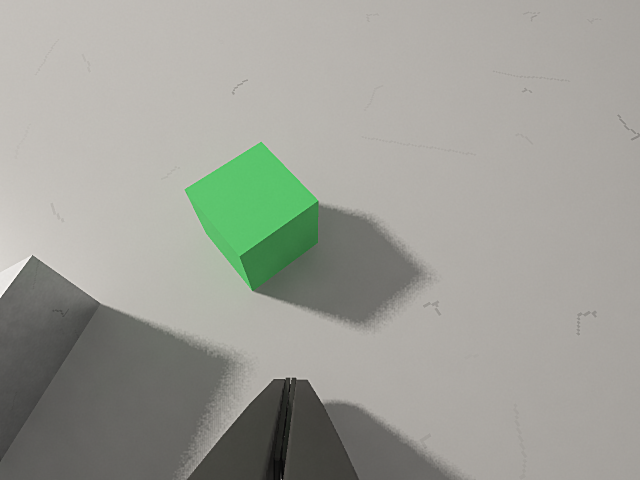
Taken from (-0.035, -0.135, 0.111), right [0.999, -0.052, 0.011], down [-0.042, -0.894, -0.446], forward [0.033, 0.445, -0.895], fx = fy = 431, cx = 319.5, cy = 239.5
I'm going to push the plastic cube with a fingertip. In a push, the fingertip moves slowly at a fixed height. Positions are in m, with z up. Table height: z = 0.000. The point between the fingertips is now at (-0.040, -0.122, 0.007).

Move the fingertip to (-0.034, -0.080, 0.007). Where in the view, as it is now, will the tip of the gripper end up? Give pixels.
(310, 230)

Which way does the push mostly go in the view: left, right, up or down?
up

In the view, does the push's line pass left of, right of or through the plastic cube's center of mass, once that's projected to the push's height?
Right of it

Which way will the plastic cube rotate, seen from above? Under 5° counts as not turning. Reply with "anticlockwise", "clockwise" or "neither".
anticlockwise

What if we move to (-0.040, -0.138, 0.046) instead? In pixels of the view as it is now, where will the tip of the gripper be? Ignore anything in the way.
(279, 478)

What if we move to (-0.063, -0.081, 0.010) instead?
(201, 232)
